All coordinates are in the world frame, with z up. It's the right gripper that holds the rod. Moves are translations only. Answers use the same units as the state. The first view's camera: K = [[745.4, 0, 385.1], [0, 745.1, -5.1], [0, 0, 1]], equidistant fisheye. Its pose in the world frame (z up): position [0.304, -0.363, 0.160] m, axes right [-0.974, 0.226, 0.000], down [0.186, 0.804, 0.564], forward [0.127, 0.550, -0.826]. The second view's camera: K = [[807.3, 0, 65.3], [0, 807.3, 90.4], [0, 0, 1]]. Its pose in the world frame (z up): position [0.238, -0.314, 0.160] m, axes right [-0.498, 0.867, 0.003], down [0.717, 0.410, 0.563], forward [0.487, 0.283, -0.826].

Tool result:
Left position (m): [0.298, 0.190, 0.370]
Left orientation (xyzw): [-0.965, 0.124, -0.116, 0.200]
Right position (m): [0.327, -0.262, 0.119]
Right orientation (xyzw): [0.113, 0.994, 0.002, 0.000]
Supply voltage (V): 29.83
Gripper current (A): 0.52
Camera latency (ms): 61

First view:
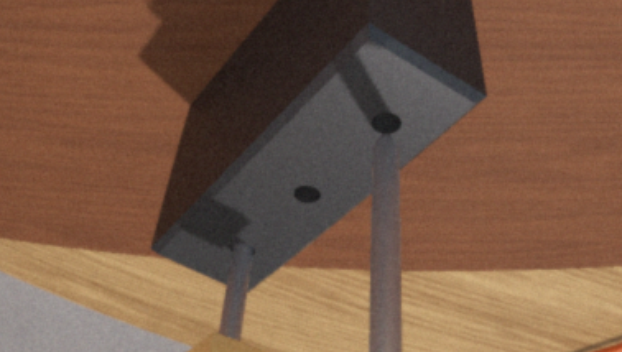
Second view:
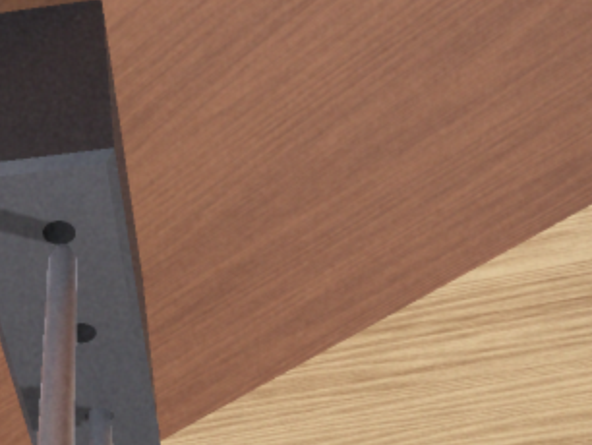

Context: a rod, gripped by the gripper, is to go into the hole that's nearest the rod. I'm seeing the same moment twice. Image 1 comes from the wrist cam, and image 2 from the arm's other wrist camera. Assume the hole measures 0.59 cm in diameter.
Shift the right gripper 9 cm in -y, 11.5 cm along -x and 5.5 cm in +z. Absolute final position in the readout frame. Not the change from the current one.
[0.212, -0.352, 0.174]
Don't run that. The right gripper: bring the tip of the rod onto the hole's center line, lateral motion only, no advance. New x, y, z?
[0.327, -0.263, 0.119]
